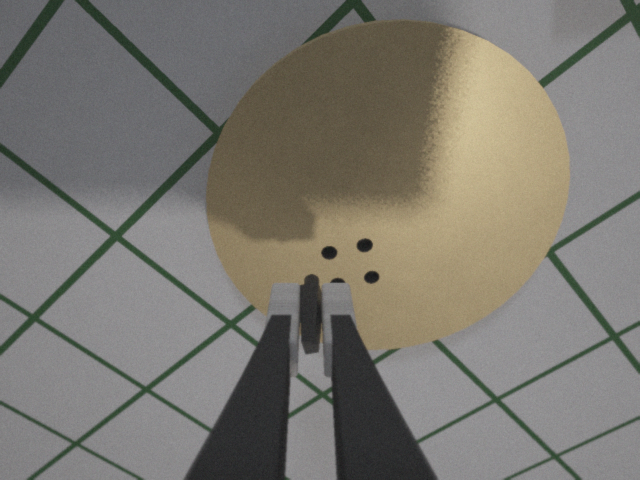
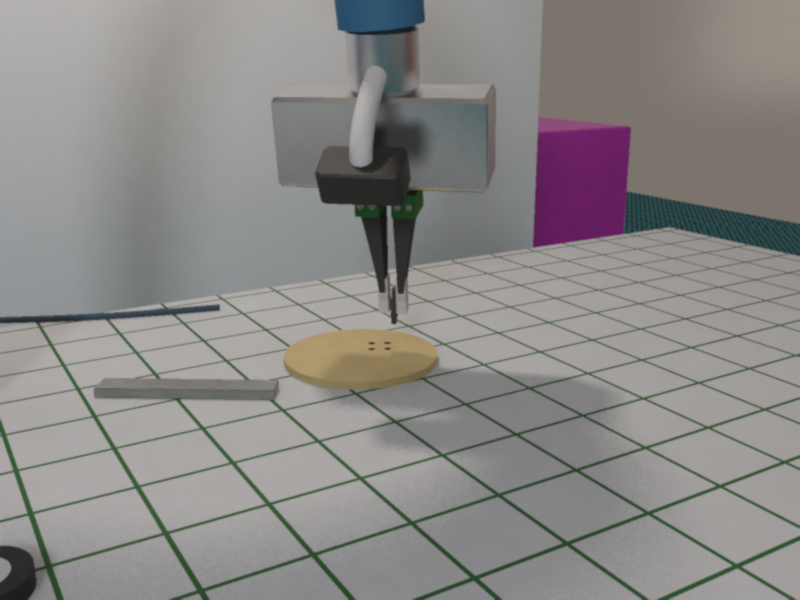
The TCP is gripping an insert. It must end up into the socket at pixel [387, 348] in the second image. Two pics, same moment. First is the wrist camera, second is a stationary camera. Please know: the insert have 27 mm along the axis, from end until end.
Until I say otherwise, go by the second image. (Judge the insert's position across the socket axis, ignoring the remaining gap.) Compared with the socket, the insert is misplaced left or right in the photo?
Right

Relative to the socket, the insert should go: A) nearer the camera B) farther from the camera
B

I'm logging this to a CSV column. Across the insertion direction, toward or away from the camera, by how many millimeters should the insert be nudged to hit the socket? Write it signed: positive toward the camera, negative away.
-5.4
